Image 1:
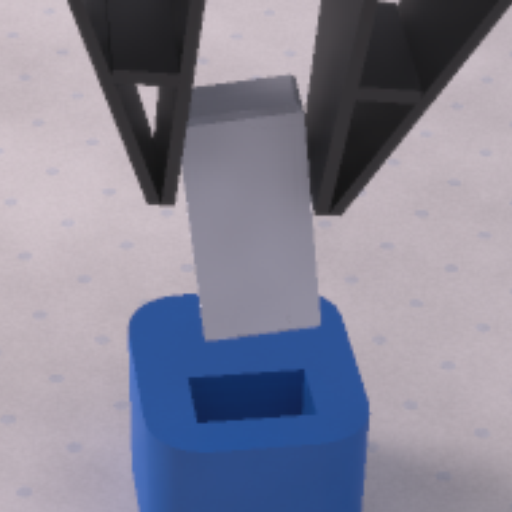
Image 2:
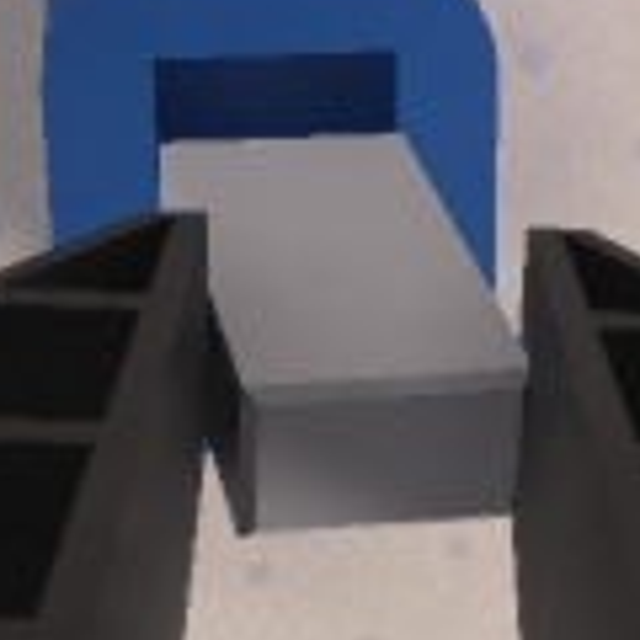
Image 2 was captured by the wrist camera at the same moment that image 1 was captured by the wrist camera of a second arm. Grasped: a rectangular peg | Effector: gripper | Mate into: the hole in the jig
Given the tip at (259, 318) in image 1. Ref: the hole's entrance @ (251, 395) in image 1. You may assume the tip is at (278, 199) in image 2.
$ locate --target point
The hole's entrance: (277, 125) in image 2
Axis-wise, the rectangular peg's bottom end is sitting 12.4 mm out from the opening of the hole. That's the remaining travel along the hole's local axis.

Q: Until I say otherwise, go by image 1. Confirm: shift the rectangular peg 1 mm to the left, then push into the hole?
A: No. Tilt the rectangular peg's rear end 7° to the right, pivoting on its tip. Roll it 3° anticlockwise, as seen from its rear end. Then make that move, and slide it straight in.
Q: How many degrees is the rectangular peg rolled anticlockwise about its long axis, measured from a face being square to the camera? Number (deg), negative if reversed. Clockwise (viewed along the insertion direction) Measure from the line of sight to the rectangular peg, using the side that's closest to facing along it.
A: +2
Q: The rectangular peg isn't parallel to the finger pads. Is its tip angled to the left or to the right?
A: Right
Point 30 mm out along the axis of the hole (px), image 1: (257, 198)
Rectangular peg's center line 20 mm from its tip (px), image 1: (245, 180)
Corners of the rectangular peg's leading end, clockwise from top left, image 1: (205, 309), (308, 295), (315, 327), (210, 341)
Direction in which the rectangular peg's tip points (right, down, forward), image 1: [0.10, 0.73, 0.68]
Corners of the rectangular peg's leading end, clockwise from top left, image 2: (170, 148), (387, 140), (381, 248), (168, 259)
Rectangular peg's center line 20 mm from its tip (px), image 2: (344, 355)
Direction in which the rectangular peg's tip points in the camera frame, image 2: [-0.25, -0.45, 0.86]
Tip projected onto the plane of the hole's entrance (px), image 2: (265, 126)
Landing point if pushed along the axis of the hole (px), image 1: (257, 395)
